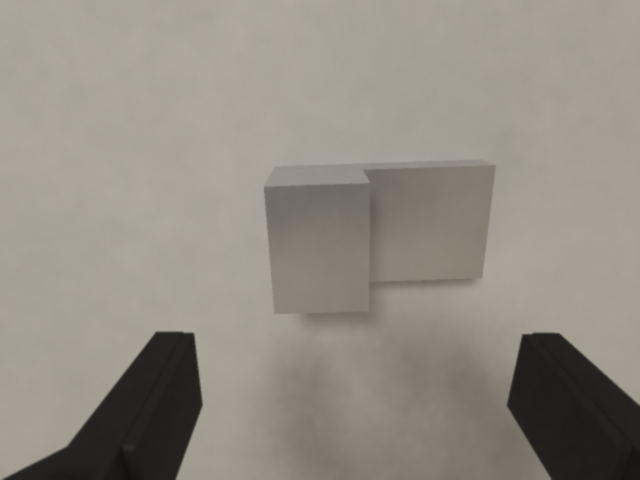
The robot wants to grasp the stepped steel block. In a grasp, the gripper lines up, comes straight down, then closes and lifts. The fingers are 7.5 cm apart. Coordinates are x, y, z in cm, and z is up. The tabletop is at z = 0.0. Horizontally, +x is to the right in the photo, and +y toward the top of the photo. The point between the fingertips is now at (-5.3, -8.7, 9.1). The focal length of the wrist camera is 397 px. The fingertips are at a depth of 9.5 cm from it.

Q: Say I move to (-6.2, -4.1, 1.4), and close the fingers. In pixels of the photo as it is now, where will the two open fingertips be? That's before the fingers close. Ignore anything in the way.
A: (221, 136) and (418, 138)

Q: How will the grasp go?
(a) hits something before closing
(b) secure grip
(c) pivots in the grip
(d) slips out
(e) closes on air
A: e
